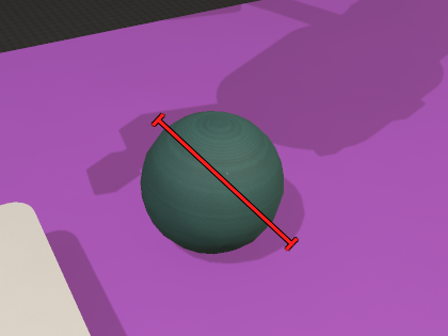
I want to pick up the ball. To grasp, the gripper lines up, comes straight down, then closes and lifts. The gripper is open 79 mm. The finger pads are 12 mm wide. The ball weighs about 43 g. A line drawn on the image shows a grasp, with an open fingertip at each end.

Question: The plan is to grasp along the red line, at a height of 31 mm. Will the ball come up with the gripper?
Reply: Yes.
